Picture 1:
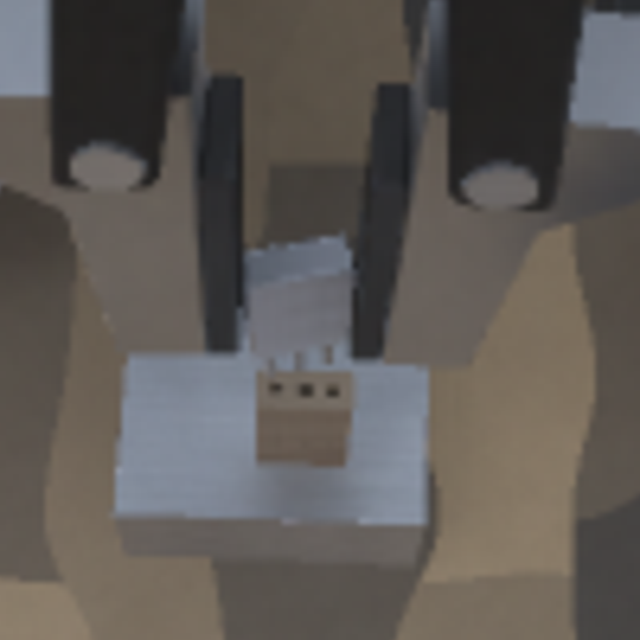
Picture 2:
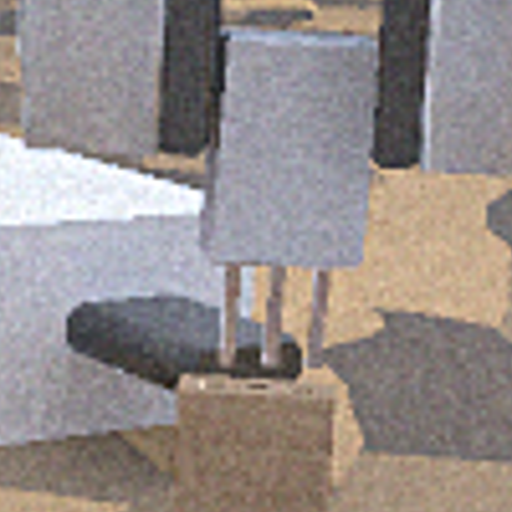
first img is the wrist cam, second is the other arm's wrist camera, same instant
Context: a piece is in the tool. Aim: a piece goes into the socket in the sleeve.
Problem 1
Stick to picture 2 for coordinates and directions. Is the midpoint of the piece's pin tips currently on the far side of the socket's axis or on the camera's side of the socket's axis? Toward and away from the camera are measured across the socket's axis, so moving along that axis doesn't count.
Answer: camera's side

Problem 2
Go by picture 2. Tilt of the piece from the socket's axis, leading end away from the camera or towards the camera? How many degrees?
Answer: away, 1 degree

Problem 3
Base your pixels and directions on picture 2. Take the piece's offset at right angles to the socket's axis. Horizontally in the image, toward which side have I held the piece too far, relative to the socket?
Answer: The right.

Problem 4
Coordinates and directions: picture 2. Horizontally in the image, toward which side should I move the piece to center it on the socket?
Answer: The left.

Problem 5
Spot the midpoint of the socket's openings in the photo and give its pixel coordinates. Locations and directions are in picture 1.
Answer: (305, 389)

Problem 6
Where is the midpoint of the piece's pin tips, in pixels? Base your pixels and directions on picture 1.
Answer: (298, 366)

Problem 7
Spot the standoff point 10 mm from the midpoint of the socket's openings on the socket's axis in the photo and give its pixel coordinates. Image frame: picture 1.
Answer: (307, 340)

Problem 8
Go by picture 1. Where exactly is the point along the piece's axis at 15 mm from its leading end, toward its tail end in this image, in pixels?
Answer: (297, 283)

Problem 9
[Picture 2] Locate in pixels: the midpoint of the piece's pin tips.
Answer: (269, 365)

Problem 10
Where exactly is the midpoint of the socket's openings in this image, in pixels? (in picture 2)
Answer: (257, 387)

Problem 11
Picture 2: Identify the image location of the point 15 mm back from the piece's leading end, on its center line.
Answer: (293, 102)

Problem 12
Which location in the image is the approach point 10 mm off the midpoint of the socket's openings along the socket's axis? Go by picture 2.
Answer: (267, 214)

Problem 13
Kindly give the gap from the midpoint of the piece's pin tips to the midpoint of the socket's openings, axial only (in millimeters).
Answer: 2 mm

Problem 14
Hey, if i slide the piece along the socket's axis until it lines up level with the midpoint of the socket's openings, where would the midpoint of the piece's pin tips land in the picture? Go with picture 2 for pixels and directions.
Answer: (267, 394)

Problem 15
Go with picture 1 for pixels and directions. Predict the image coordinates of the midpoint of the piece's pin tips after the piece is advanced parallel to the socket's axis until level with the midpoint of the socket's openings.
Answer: (298, 374)

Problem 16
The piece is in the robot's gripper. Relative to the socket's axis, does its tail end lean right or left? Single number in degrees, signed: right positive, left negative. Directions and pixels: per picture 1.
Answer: -2

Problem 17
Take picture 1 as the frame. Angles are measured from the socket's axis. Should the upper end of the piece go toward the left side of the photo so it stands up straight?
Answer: No
